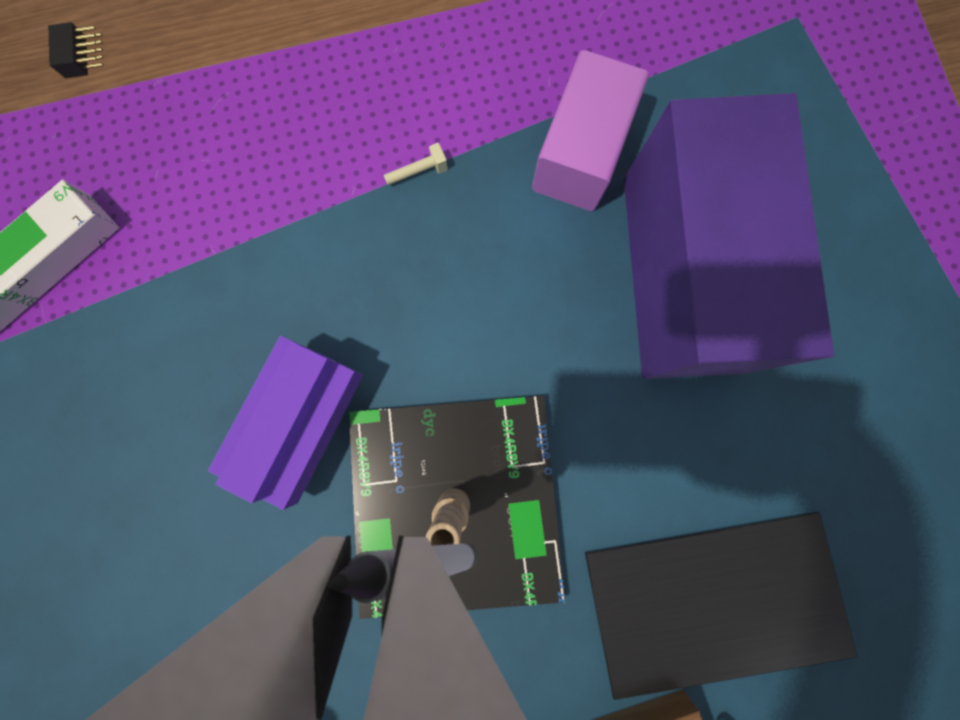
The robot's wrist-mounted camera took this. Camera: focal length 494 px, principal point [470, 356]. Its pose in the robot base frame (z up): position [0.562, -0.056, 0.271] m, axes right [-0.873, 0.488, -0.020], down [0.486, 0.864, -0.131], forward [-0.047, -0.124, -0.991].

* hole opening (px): [442, 541]
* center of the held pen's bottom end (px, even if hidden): [467, 555]
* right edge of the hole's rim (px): [454, 541]
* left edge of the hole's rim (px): [430, 541]
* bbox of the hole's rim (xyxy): [430, 528, 454, 553]
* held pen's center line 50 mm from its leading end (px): [428, 563]
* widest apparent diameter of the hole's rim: 25 px
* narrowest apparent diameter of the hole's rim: 24 px
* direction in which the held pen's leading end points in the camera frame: [0.18, 0.33, 0.93]
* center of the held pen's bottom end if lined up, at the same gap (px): [439, 549]
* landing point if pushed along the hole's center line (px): [468, 547]
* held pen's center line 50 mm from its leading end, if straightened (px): [462, 613]

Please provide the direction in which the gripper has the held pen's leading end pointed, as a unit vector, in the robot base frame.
[-0.04, 0.26, -0.96]

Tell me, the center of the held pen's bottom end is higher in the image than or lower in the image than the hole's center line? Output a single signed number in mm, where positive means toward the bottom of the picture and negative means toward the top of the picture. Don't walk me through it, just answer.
2

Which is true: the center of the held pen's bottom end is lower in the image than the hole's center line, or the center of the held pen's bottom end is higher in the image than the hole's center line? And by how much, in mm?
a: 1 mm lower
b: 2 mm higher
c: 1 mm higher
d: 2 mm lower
d

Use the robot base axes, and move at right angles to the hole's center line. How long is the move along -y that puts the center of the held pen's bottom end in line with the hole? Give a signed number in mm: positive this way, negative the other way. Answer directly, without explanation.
6

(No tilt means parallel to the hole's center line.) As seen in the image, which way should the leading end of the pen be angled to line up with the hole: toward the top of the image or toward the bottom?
top

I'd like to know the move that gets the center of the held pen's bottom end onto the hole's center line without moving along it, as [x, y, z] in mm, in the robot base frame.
[7.1, -6.4, 0.0]

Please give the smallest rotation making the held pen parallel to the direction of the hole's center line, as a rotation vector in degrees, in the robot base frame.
[-15, -2, 0]

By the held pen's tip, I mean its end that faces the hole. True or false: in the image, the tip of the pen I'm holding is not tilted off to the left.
True

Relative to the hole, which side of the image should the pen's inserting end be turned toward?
Left
